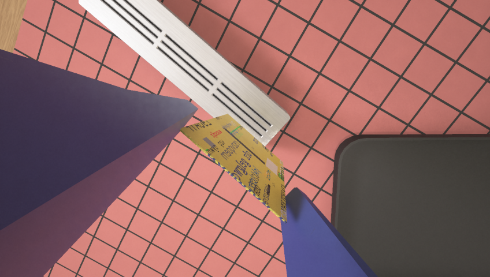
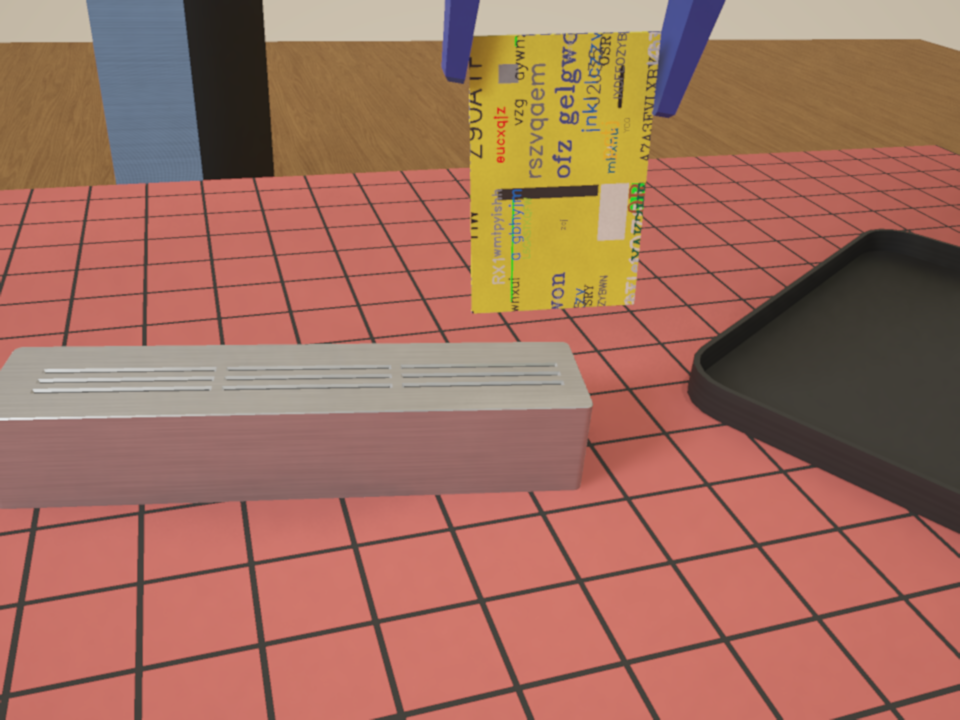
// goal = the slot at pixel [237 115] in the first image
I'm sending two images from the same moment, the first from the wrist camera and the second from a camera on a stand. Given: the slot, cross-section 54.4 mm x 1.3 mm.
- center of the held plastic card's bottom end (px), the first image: (255, 138)
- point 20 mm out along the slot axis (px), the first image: (233, 118)
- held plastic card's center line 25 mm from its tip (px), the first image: (251, 145)
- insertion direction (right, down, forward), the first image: [0.10, -0.22, 0.97]
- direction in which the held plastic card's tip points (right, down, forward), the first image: [0.14, -0.17, 0.98]
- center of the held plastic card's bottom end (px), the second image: (553, 308)
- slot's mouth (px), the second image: (483, 384)
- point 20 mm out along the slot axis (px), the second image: (487, 333)
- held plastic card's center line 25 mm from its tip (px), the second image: (556, 237)
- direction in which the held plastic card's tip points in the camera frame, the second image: [0.00, 0.86, 0.51]
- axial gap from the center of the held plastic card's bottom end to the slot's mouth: 29 mm
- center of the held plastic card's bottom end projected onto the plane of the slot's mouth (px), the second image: (544, 381)
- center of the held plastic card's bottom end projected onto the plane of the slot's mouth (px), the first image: (257, 131)

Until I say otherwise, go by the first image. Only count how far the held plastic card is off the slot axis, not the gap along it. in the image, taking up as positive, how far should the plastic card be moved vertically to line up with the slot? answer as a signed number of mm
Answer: +13 mm

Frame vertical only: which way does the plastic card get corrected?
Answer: Toward the top

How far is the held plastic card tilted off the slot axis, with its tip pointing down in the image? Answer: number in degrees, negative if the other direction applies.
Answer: 3
